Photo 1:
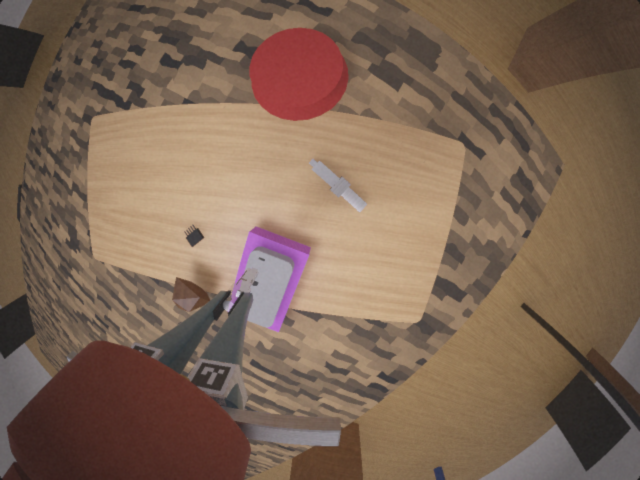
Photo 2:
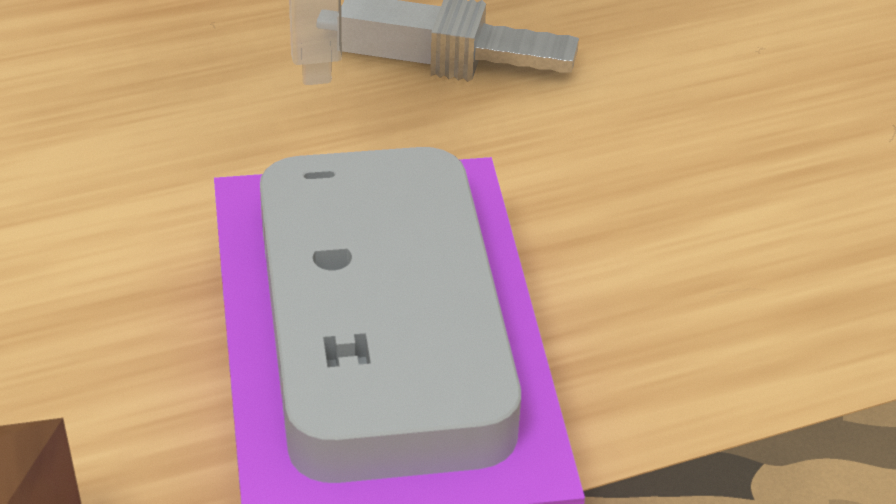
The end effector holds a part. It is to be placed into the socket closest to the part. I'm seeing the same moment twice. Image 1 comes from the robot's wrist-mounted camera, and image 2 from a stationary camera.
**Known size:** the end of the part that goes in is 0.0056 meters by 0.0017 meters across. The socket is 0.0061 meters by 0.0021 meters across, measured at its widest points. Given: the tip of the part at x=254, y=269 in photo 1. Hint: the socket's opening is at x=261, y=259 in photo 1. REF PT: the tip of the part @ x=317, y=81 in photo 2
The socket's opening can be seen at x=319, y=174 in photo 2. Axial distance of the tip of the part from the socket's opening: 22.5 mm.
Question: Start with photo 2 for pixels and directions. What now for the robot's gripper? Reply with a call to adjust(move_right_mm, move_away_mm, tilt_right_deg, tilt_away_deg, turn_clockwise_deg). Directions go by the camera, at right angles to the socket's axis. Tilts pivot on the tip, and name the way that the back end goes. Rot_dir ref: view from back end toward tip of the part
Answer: adjust(0.0, -0.1, 0, 0, 3)

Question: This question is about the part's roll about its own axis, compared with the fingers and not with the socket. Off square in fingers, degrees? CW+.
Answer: +18°
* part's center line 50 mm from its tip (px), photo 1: x=232, y=300
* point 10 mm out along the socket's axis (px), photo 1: x=258, y=263
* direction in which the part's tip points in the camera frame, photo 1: [0.04, -0.28, 0.96]
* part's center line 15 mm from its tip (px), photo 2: x=315, y=15
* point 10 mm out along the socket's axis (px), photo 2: x=318, y=134
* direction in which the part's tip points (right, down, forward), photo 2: [-0.03, 0.75, 0.67]
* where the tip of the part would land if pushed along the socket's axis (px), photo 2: x=319, y=173
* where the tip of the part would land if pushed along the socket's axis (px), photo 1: x=261, y=259
